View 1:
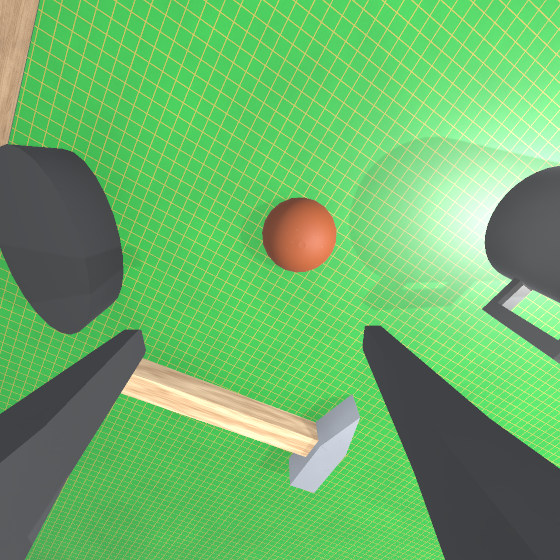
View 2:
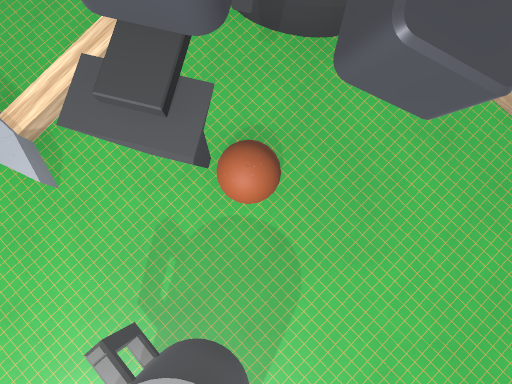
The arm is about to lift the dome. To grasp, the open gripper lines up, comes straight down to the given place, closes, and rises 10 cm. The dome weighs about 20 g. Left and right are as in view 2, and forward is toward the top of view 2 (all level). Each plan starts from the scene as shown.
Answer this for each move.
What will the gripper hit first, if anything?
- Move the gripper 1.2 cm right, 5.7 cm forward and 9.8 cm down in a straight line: The oval block
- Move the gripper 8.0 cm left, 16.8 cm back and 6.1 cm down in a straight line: The mug
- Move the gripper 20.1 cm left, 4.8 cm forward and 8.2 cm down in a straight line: The hammer
